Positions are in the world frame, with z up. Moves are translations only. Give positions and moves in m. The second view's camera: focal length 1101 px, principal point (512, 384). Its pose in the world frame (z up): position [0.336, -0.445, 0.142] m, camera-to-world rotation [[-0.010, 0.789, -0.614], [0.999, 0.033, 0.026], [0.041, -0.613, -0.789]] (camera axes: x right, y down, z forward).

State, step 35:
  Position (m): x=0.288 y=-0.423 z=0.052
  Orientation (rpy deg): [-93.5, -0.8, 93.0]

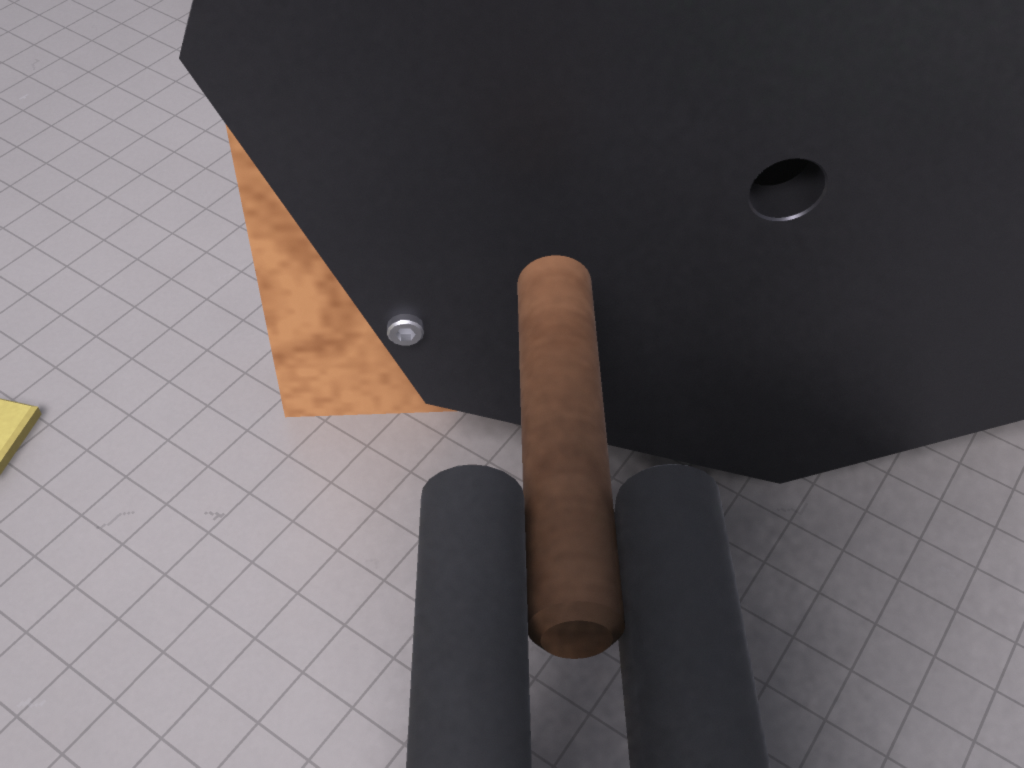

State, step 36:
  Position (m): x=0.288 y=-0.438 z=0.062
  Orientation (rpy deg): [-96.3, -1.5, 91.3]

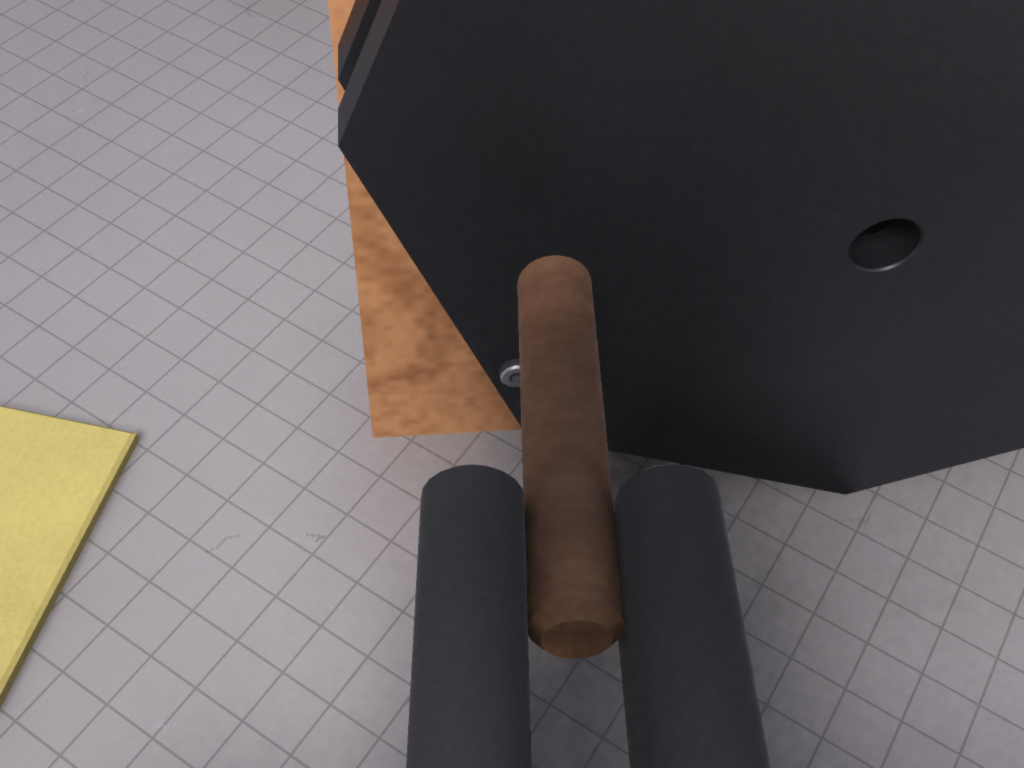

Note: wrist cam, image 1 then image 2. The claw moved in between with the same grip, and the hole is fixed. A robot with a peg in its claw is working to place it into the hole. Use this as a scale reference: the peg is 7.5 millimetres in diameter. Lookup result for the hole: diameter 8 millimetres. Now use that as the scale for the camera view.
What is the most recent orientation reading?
[-96.3, -1.5, 91.3]
